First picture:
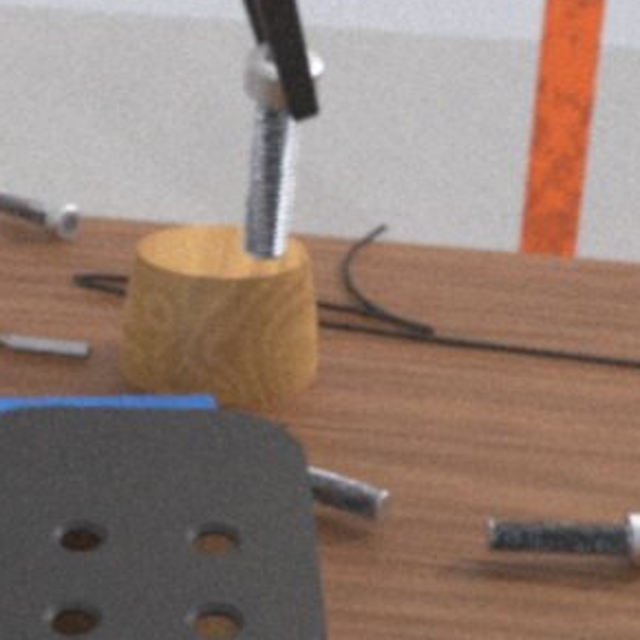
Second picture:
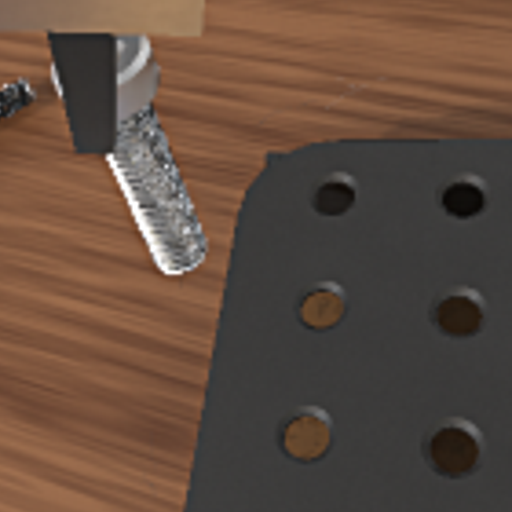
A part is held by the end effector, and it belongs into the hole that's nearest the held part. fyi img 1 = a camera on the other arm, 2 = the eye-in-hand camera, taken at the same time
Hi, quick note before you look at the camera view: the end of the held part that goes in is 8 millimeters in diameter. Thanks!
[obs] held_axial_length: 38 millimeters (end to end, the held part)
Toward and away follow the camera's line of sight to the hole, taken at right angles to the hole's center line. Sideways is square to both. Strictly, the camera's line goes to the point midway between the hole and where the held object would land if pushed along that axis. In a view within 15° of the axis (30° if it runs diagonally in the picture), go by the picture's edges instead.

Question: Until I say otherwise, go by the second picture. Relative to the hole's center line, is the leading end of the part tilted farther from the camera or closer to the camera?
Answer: Closer
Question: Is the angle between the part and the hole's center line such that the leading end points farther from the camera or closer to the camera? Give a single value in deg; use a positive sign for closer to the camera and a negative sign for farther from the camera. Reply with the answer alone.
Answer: 8
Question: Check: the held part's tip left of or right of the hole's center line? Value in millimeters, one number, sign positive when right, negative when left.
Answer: -5.3
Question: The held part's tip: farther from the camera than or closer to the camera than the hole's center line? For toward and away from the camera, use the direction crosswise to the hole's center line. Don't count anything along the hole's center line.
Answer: Farther
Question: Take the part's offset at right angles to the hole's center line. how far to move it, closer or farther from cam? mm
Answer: closer, 4.1 mm
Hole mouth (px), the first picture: (213, 538)
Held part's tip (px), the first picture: (263, 249)
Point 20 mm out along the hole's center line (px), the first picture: (217, 452)
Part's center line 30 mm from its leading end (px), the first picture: (279, 99)
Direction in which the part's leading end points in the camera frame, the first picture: [-0.07, 0.77, 0.64]
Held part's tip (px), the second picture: (181, 252)
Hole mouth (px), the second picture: (305, 434)
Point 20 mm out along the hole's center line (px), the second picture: (284, 388)
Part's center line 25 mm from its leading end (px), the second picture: (129, 128)
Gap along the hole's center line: 63.2 mm
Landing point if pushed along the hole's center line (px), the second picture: (270, 427)
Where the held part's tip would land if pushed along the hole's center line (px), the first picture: (247, 540)
